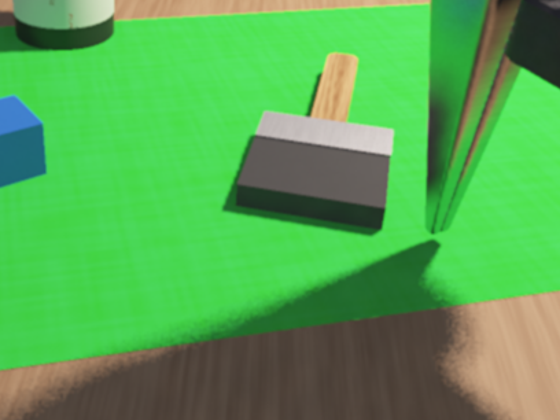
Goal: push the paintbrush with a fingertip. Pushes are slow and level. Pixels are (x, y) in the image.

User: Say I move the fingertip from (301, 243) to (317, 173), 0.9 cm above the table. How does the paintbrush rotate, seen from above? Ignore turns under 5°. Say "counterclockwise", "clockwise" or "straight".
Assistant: straight
